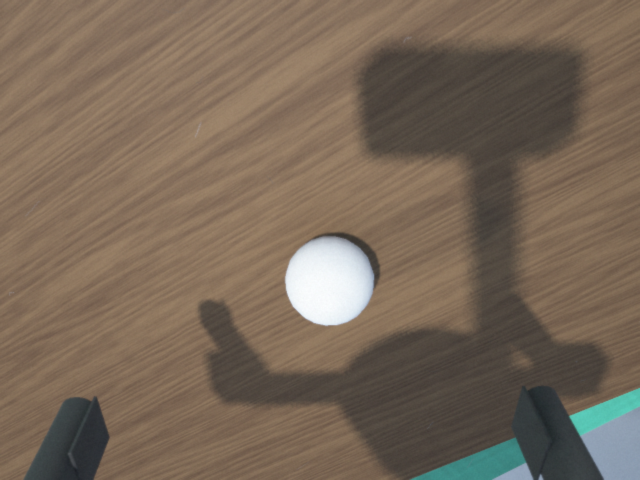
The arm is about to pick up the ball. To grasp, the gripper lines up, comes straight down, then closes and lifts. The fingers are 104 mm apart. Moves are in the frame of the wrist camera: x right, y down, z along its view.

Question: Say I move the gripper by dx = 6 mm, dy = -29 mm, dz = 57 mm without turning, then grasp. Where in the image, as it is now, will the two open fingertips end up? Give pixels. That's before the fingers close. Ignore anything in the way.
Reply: (186, 281) and (472, 275)

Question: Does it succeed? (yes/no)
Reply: yes
